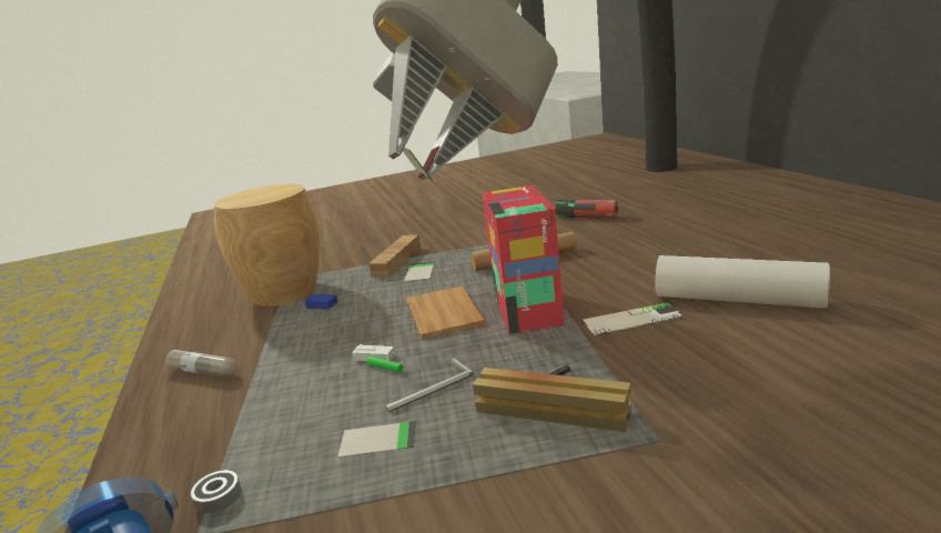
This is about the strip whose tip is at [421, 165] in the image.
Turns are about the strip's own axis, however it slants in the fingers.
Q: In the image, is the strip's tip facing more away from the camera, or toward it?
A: toward
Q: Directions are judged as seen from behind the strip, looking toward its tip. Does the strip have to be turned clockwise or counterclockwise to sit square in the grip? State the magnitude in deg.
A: 17° clockwise
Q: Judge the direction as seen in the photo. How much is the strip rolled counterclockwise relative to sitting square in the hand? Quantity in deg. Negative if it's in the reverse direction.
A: -17
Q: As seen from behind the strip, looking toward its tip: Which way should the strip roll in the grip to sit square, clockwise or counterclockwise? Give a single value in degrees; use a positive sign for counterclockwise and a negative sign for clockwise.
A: -17
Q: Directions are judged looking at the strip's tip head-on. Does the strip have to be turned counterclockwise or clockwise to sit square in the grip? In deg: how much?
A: 17° counterclockwise
